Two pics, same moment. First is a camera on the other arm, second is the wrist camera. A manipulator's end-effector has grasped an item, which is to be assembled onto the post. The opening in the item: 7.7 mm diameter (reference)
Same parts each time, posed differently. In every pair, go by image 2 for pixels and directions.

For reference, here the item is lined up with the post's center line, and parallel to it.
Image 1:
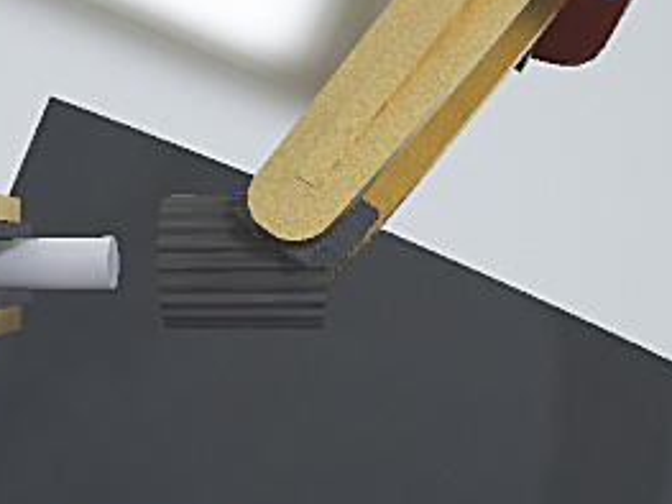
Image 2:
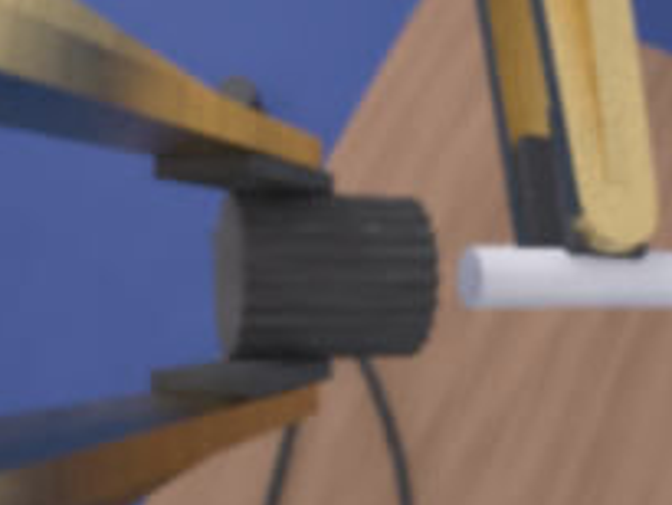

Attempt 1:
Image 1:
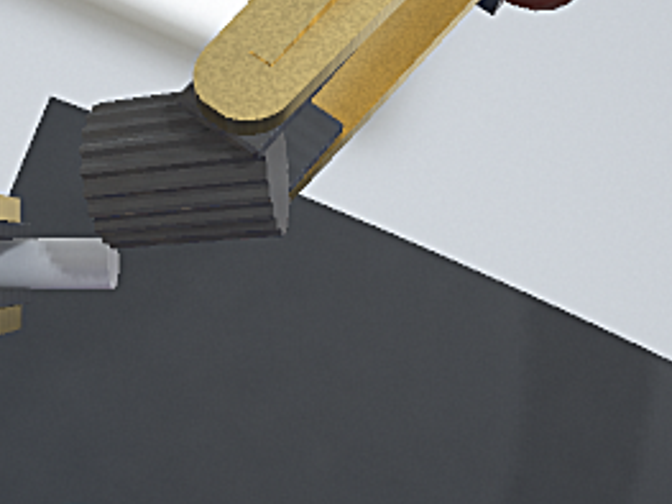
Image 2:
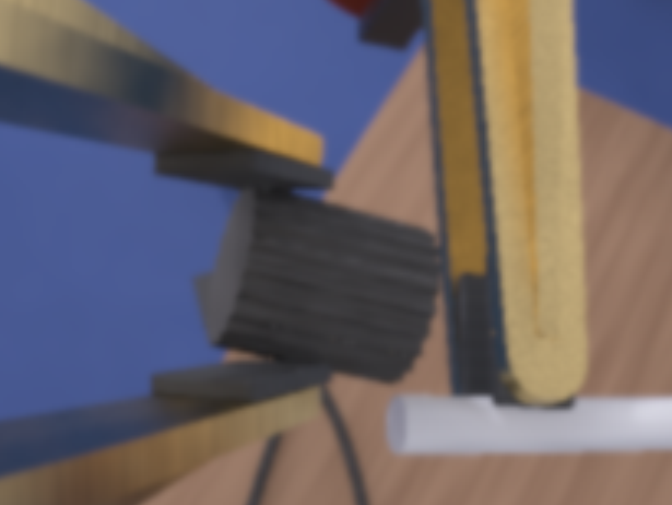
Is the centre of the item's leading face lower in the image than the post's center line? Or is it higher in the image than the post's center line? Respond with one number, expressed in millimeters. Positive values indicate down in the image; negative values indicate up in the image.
-14

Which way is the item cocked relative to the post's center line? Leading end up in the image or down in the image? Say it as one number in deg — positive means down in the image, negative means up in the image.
9

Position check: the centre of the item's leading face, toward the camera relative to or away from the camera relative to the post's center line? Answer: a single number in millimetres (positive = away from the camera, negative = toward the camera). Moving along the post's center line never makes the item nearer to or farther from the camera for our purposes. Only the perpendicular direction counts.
-8

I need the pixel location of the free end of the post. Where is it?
[396, 424]

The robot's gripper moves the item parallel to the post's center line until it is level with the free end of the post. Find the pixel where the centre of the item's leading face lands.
[422, 307]

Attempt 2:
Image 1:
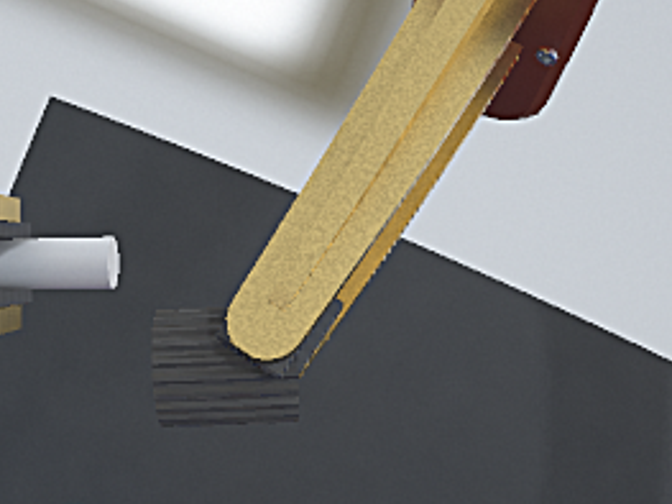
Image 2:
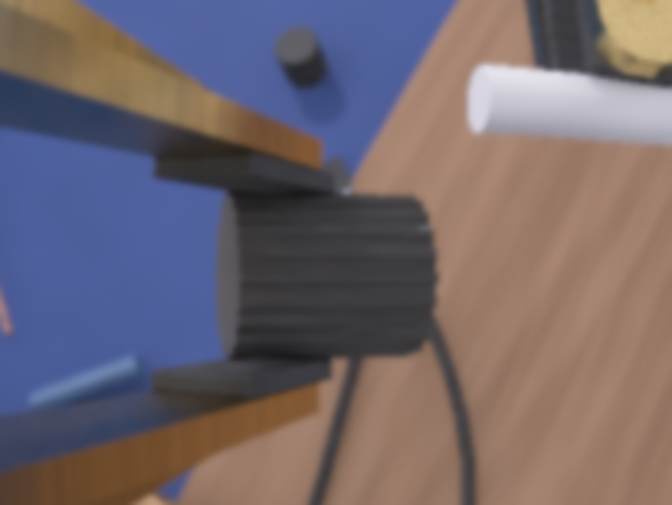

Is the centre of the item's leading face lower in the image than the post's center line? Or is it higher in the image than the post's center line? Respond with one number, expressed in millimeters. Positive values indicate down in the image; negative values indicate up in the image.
21

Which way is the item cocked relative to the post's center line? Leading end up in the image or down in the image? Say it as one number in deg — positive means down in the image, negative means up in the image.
0

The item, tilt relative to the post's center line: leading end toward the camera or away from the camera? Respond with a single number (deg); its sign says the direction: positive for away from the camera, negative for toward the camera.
3

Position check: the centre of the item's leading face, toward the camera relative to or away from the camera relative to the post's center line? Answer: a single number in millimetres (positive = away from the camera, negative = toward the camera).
9

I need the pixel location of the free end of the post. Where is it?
[479, 98]

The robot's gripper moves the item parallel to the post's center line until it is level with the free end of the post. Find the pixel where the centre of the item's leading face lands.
[445, 276]

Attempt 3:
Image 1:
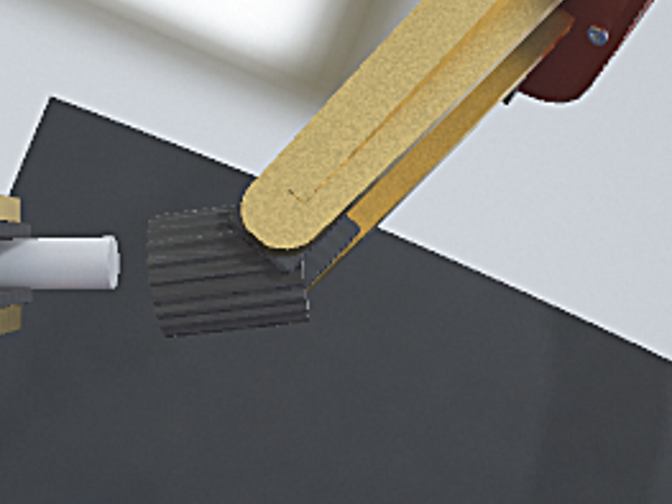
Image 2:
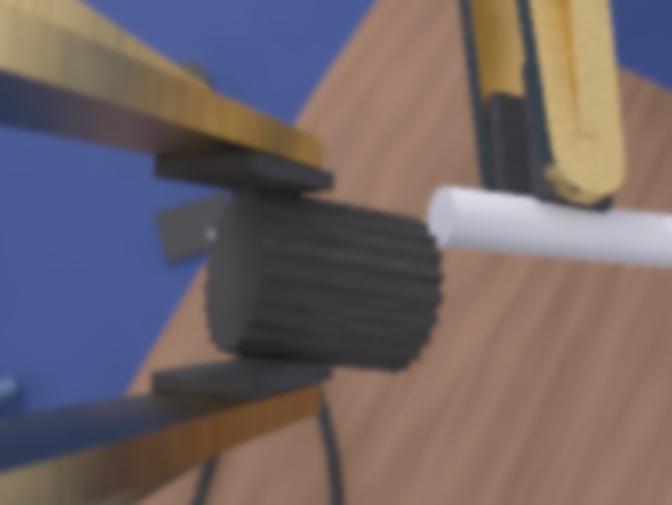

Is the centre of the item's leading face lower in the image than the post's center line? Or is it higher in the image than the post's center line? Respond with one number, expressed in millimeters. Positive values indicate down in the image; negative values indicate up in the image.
10

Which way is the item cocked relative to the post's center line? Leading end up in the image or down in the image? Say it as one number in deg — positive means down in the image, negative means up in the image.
4

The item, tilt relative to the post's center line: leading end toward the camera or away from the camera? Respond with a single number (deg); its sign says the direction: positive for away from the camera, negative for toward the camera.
5

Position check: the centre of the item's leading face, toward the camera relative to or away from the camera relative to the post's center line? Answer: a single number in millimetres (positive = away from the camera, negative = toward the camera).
-2

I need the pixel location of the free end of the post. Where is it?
[441, 216]

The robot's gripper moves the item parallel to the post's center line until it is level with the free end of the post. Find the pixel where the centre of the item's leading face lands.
[441, 297]
